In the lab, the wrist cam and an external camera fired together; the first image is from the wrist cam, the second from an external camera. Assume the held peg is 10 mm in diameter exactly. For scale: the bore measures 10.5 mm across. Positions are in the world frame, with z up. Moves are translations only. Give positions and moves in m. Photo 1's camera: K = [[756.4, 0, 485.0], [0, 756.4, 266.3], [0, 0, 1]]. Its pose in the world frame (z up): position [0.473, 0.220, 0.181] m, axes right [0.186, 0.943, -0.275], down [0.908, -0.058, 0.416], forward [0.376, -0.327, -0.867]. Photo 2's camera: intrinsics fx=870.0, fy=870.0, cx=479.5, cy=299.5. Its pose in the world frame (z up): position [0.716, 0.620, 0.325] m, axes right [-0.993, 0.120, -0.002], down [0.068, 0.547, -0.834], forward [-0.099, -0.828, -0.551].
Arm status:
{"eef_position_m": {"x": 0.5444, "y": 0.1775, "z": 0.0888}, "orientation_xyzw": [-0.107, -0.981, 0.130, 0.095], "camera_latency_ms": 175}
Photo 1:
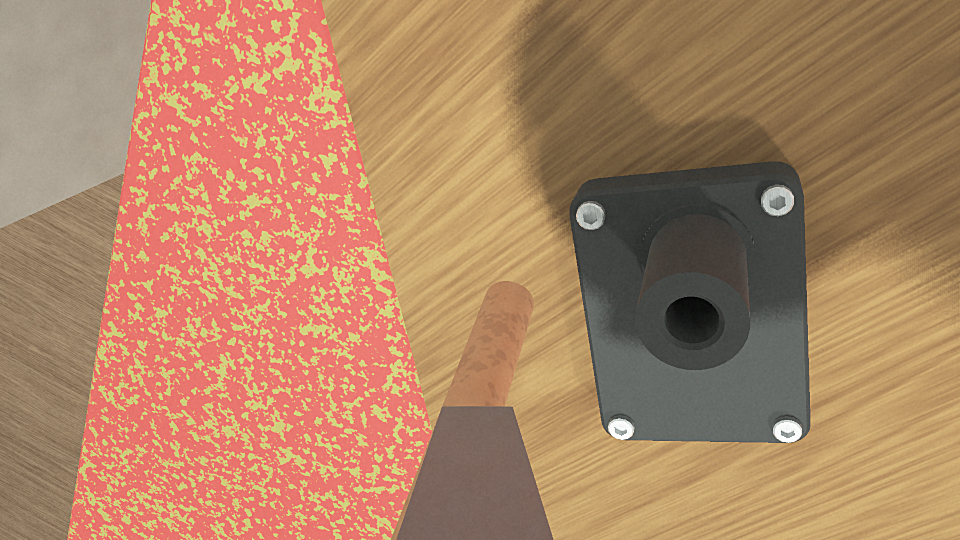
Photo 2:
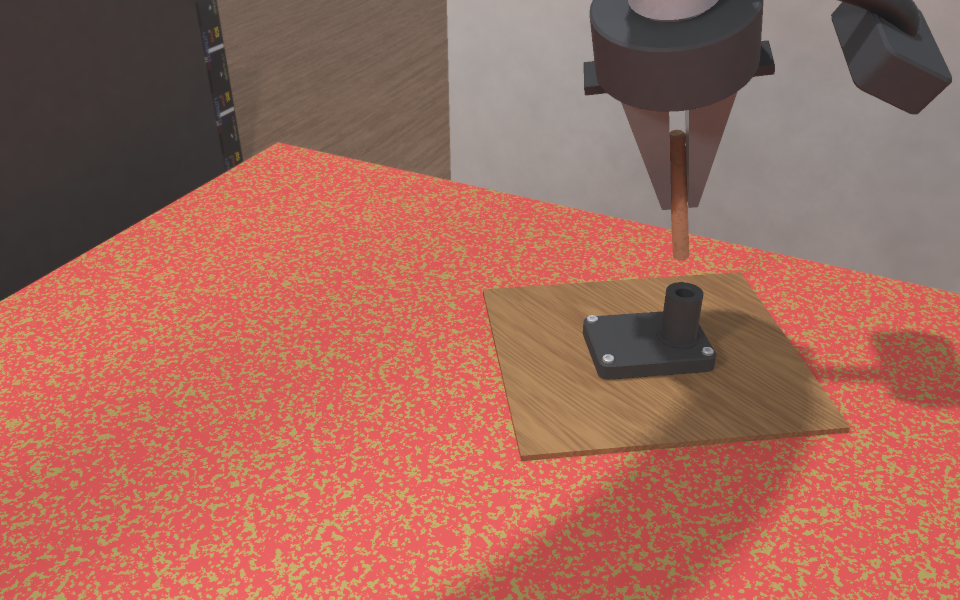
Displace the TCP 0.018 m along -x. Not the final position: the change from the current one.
{"x": -0.0180, "y": 0.0000, "z": 0.0000}
